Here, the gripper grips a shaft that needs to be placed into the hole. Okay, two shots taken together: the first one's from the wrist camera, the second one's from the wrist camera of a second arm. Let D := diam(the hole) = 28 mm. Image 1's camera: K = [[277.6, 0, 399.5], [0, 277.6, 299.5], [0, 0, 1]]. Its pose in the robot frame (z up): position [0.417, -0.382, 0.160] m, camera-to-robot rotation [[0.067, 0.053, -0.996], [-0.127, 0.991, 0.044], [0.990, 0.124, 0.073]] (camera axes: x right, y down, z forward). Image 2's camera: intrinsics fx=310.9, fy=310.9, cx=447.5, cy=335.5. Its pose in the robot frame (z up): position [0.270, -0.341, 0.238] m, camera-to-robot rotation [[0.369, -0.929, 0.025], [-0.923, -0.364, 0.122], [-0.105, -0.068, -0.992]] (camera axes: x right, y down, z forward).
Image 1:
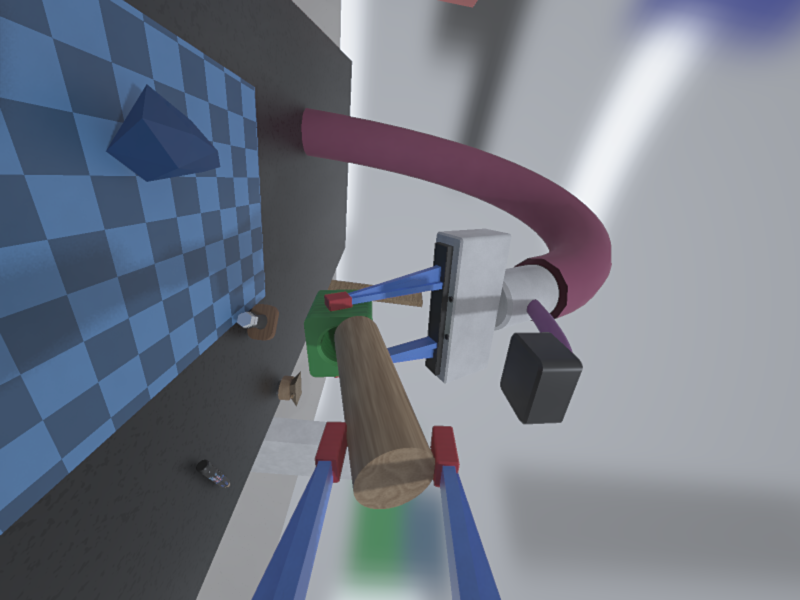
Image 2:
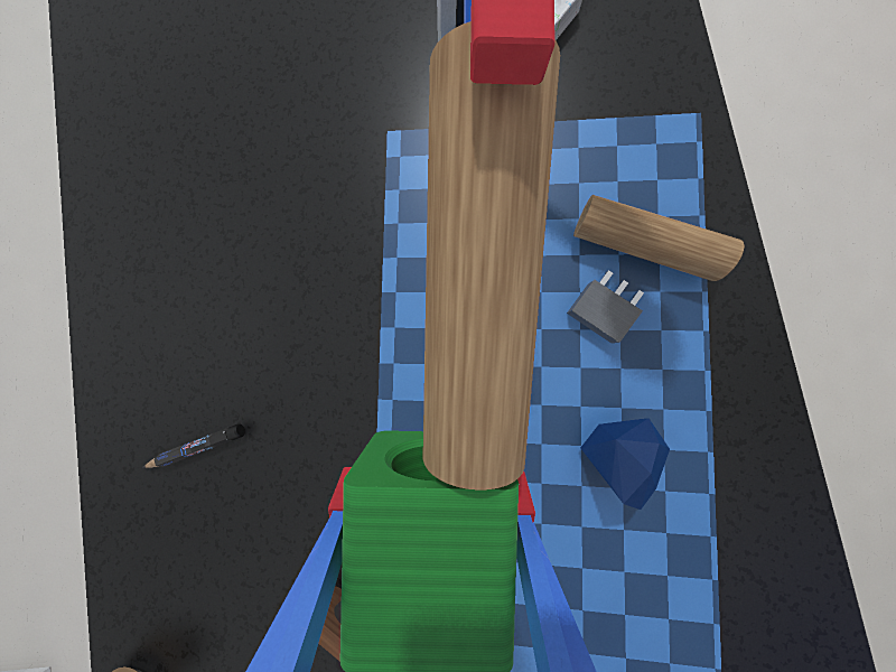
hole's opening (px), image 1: (342, 346)
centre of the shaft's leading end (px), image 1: (357, 336)
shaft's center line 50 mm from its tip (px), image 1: (371, 389)
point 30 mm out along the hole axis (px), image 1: (337, 376)
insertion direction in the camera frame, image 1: [-0.10, -0.39, 0.91]
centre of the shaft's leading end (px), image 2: (473, 455)
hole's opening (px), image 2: (437, 455)
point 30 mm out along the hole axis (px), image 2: (440, 358)
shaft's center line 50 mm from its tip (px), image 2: (482, 270)
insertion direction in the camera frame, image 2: [-0.03, 1.00, 0.02]
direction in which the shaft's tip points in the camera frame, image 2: [-0.03, 0.98, 0.19]
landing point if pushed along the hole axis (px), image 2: (472, 471)
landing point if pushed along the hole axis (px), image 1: (357, 332)
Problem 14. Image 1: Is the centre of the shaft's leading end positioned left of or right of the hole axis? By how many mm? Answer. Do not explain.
right, 8.4 mm
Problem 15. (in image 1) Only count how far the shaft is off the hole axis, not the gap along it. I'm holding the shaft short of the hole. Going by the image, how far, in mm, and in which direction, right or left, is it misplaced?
8.4 mm, right
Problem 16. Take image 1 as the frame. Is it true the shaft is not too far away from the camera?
Yes
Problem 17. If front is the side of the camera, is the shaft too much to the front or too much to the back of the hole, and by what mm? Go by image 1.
Too much to the front, 11.3 mm.
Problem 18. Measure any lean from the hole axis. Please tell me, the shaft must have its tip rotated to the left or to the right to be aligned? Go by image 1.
To the right.
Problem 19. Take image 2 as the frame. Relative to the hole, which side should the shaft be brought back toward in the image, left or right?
Left
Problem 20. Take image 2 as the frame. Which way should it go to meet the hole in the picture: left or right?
Left
